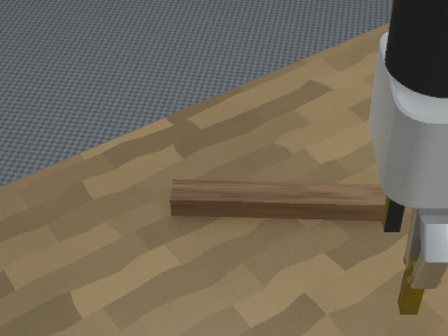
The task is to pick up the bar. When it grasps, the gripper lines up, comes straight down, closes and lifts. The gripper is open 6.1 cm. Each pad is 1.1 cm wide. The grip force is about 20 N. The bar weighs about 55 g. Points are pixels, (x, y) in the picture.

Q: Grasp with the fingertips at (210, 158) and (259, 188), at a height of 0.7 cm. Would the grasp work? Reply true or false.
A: false
